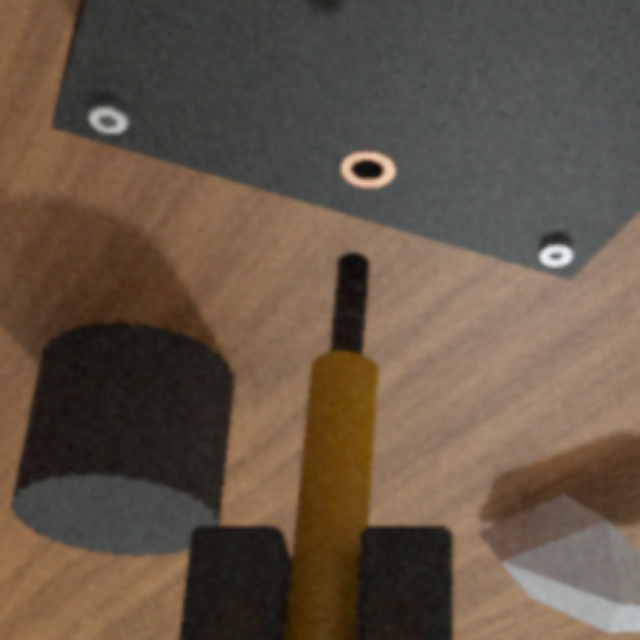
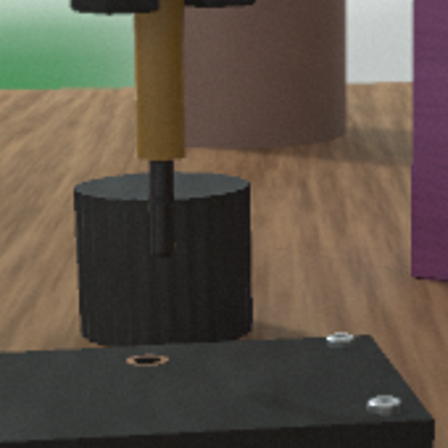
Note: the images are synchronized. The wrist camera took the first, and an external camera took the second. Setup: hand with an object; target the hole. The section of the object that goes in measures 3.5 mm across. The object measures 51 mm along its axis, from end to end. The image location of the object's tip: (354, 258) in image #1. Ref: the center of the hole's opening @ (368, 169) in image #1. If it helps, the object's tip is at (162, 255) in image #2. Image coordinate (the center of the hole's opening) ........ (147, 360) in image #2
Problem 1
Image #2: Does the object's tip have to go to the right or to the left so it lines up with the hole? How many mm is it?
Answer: 2.8 mm left
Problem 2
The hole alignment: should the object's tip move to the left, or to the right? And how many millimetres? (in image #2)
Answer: 2.8 mm left
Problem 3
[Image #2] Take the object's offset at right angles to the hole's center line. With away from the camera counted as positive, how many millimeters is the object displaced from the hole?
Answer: -3.9 mm
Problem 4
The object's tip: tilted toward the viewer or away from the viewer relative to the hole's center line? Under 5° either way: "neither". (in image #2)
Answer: neither
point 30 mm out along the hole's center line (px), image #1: (356, 389)
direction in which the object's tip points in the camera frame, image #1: [0.03, -0.87, 0.49]
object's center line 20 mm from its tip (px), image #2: (160, 113)
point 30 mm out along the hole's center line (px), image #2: (139, 156)
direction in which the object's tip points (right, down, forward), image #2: [0.00, 0.95, 0.30]
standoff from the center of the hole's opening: 16.4 mm
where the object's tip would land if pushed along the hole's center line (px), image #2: (166, 366)
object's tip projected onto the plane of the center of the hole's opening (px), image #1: (360, 142)
